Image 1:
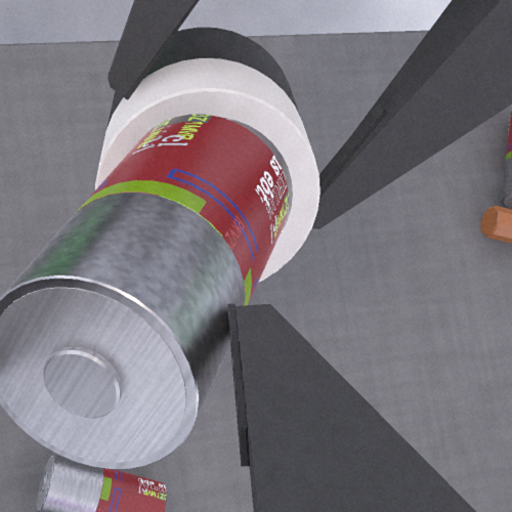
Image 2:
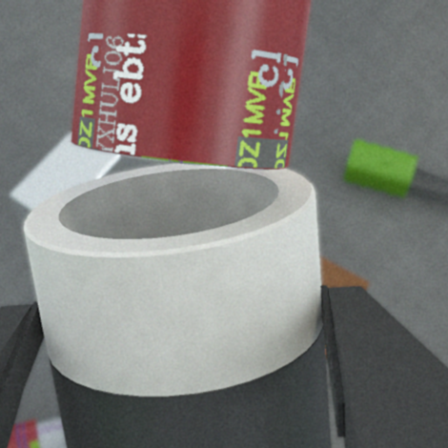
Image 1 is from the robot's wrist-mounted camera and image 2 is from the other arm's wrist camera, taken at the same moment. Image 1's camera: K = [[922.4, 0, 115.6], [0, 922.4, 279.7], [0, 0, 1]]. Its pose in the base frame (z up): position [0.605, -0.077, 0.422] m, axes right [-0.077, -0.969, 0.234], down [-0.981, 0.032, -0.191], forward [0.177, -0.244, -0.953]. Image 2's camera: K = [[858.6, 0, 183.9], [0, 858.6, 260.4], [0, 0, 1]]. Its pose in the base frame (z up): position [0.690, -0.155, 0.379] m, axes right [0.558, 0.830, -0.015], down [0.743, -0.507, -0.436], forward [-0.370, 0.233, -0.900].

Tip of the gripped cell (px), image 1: [205, 193]
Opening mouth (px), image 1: [206, 198]
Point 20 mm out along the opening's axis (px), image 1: [209, 254]
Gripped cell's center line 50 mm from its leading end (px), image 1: [84, 379]
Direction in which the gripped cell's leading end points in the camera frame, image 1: [0.35, -0.49, 0.80]
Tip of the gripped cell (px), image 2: [179, 156]
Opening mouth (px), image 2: [168, 200]
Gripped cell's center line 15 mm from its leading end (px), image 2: [193, 27]
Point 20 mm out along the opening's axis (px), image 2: [147, 36]
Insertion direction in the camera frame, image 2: [0.12, 0.93, 0.36]
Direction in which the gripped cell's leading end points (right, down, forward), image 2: [-0.11, 0.98, 0.18]
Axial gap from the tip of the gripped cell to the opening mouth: 6.1 mm
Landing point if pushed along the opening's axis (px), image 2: [185, 204]
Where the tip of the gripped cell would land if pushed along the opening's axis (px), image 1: [204, 178]

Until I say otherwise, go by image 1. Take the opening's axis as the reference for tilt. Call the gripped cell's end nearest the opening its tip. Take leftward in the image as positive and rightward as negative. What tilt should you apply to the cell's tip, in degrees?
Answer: 17°

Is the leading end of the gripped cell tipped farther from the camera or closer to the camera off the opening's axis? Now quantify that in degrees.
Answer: Closer, 1°

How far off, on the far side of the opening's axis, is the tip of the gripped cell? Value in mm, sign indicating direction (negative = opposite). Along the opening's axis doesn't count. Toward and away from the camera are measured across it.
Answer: -3.4
